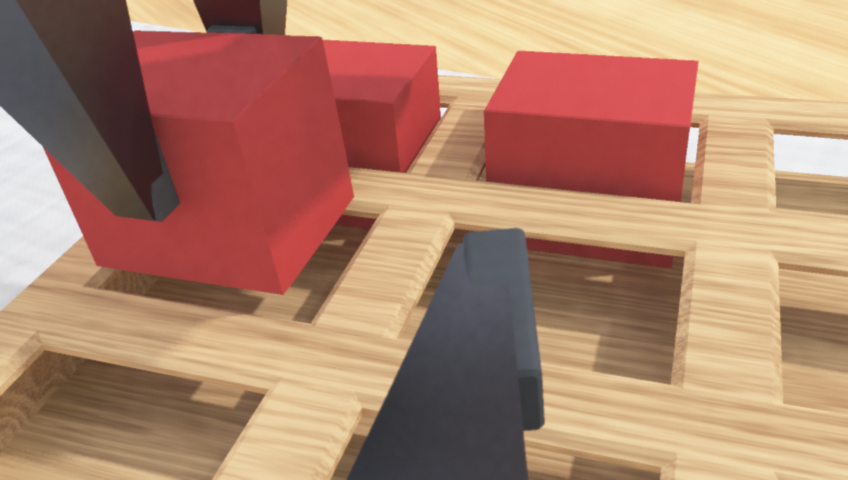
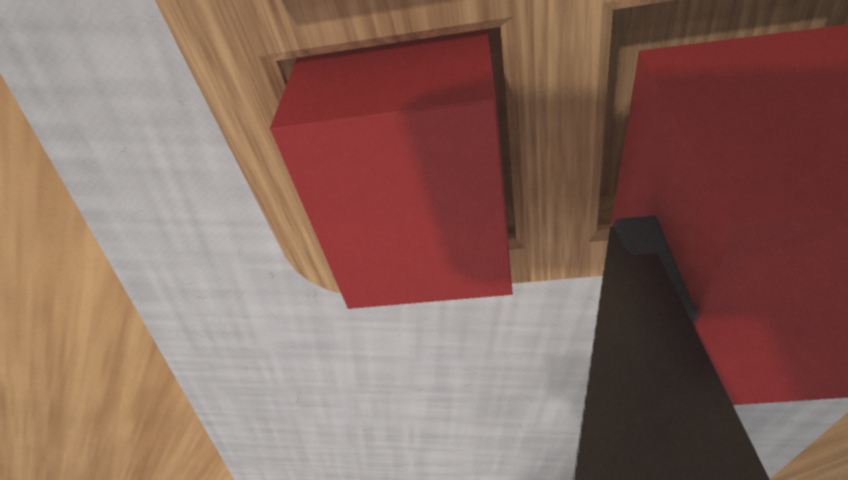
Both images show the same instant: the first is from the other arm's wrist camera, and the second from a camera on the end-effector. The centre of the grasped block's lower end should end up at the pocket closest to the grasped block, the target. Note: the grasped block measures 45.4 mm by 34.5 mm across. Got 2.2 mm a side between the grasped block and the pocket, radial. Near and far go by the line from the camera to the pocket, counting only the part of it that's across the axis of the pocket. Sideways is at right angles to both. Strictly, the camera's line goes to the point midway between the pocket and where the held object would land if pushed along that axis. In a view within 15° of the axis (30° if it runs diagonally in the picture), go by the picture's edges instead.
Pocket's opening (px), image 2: (713, 129)
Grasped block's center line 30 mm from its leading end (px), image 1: (190, 109)
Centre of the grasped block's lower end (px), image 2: (716, 151)
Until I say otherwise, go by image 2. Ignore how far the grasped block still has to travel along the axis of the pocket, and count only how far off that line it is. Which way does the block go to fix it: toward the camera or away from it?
Toward the camera, 2.4 mm.
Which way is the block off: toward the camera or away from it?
Away from the camera, 2.4 mm.
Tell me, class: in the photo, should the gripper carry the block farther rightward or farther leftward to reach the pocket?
It should carry it farther rightward.
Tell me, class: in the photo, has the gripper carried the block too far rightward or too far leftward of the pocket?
It has carried it too far leftward.
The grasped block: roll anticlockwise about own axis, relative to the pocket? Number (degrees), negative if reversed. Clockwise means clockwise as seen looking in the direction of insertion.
-2
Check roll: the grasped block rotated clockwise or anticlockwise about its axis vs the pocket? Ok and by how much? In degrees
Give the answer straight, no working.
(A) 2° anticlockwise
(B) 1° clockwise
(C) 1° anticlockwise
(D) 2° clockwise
D
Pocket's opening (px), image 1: (243, 243)
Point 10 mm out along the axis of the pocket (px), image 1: (233, 205)
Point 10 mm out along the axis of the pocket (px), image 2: (733, 163)
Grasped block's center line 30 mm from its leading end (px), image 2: (790, 278)
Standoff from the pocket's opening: 2.9 mm
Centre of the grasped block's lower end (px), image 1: (229, 231)
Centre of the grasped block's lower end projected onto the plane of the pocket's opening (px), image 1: (232, 242)
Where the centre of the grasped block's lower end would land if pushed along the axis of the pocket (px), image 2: (711, 141)
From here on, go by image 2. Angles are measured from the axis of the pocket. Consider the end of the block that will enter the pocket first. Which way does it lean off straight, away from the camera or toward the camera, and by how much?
Toward the camera, 3°
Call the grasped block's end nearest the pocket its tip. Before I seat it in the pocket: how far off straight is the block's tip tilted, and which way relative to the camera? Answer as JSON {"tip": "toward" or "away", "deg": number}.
{"tip": "toward", "deg": 3}
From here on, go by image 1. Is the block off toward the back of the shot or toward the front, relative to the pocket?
Toward the back
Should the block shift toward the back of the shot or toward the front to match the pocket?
Toward the front
